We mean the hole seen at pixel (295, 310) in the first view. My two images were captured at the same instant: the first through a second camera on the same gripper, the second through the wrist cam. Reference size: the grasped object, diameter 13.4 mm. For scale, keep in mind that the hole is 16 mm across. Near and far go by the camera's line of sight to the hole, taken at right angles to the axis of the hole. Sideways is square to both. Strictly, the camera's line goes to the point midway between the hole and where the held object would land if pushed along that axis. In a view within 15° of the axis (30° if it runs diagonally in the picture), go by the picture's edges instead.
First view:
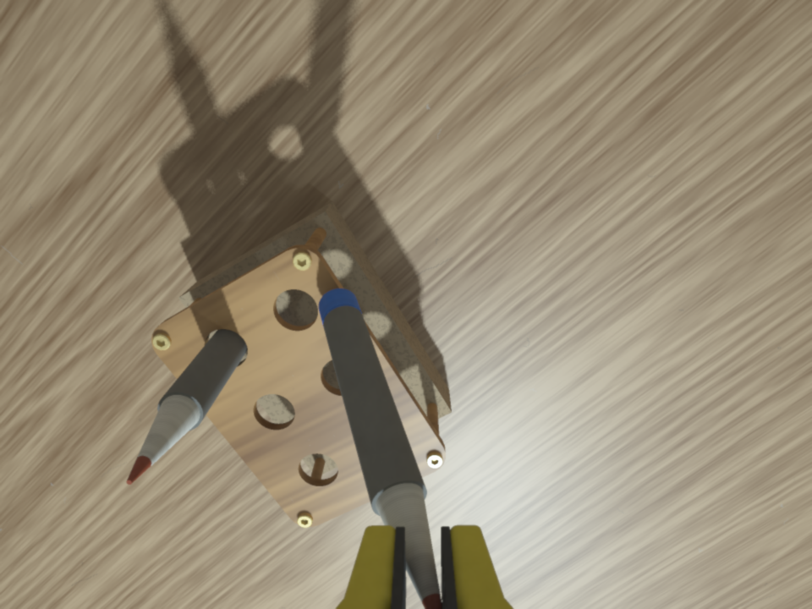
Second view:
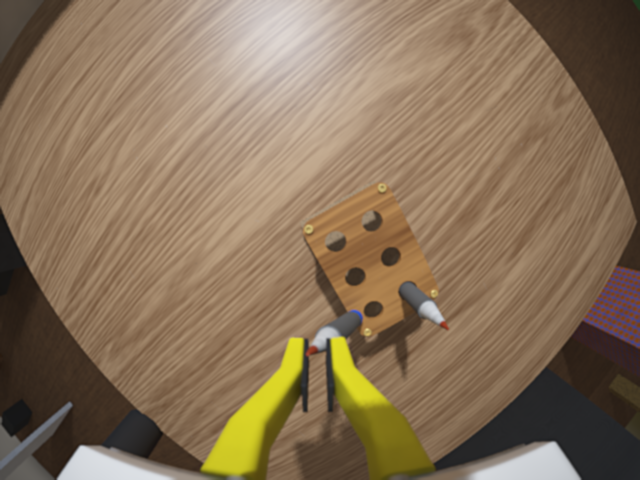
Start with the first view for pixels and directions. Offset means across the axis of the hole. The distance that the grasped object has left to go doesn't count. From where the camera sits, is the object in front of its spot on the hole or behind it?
in front
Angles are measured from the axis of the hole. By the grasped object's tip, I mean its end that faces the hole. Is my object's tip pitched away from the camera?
No.
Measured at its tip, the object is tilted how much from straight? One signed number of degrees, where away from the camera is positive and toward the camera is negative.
-6°
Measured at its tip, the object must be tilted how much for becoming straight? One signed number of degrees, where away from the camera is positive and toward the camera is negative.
+6°
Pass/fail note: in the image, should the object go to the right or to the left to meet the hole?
To the left
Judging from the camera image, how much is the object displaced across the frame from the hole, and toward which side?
12 mm toward the right
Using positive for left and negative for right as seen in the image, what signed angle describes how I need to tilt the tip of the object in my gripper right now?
-22°
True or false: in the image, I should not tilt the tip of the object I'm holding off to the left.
True
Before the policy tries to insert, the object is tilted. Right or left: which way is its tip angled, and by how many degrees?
Left, 22 degrees
